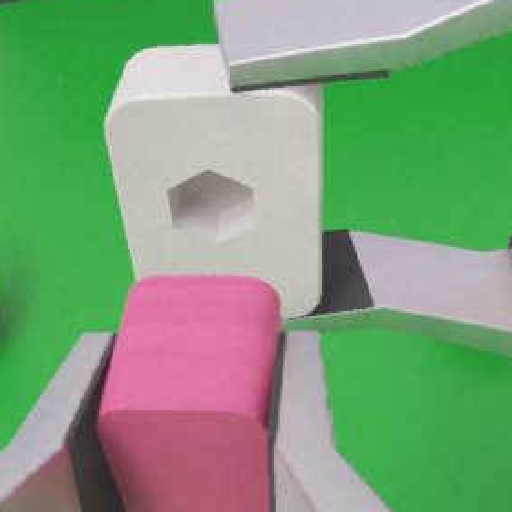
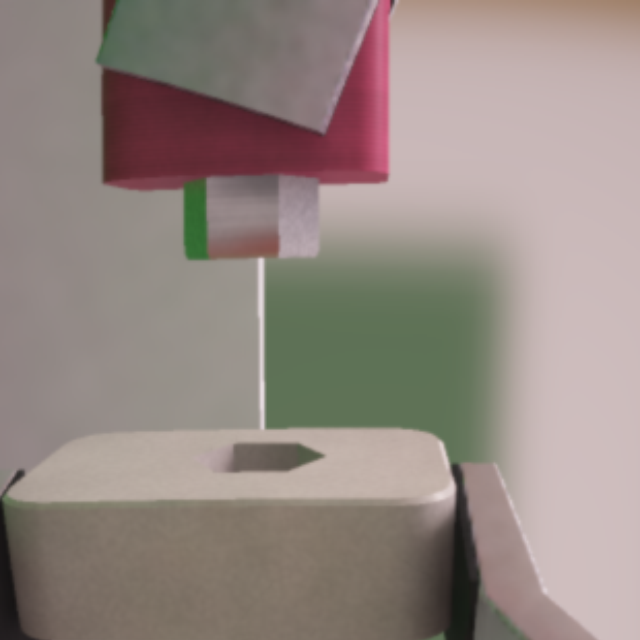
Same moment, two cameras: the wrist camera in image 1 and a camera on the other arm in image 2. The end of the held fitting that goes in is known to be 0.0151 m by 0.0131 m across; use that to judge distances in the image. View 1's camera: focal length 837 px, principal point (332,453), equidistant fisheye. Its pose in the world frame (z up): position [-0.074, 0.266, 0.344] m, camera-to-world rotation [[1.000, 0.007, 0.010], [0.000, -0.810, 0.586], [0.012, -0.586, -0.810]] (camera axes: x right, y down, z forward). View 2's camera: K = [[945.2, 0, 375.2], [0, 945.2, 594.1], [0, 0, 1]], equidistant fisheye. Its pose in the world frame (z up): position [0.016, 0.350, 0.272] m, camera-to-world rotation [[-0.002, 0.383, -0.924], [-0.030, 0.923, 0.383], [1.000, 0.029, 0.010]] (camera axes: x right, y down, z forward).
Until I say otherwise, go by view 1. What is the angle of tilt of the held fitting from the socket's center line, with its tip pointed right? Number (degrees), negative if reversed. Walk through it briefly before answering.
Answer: Tip at (218,308)
30 mm back along its center line: (192,480)
If it were straight, that would be at (199,481)
The difference has a component of 6.7 px left
At about 7.94 px/mm, that's 6.7 / 7.94 = 0.8 mm
Its rear end leans asin(0.8 / 30) = 2° that way, so its tip points right
So: 2
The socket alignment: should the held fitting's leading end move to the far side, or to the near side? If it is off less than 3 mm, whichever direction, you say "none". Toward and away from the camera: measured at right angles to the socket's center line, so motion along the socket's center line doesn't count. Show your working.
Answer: View 1: tip at (218,308), socket at (212,208)
View 2: tip at (251,258), socket at (258,456)
Let g be the gap along the axis, d the offset away from view 1's camera, and s the offset to the right in view 1
s ≈ 3.3 mm
In view 1 it looks 14.4 mm out along the axis: 0.64 g + 0.77 d - 0.01 s = 14.4
In view 2 it looks 22.3 mm out along the axis: 0.97 g + 0.08 d - 0.23 s = 22.3
Solving: g = 23.9 mm, d = -1.1 mm
So: none
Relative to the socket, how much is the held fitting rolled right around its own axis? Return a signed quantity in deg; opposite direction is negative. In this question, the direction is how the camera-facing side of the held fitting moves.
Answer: 0
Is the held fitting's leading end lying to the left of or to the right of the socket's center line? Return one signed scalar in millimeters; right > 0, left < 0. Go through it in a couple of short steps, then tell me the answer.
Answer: Tip at (218,308), socket at (212,208)
Gap along the axis ≈ 23.8 mm
Pushed straight in, it lands at (232,206)
Its miss has a component of 19.5 px right
Scale that way ≈ 5.98 px/mm
Offset = 19.5 / 5.98 = 3.3 mm
So: 3.3
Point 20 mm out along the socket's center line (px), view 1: (199,291)
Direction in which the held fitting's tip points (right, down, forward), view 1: [0.03, -0.83, 0.56]
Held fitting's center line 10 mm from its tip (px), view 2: (250,169)
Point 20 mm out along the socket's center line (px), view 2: (253,289)
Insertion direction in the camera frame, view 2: [0.00, 0.92, 0.38]
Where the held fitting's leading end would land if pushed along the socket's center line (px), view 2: (257,463)
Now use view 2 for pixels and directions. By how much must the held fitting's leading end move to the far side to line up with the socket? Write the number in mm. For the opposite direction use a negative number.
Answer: 3.4
